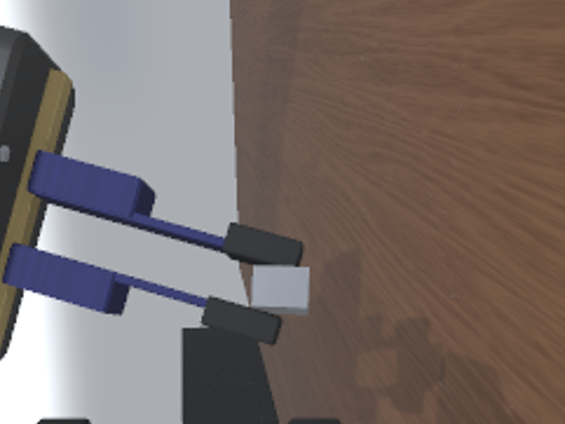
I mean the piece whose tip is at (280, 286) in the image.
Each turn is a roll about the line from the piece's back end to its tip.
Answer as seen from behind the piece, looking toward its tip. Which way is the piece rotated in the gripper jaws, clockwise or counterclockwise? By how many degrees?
14.1° clockwise
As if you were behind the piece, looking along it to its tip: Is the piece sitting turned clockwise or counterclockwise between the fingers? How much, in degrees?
14.1° clockwise
